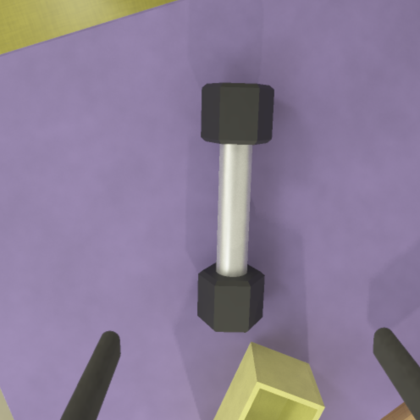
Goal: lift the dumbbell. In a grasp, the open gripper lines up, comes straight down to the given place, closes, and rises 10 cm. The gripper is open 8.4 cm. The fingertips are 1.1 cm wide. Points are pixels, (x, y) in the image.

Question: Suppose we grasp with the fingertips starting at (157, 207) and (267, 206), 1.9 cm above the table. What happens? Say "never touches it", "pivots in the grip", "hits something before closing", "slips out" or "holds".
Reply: holds
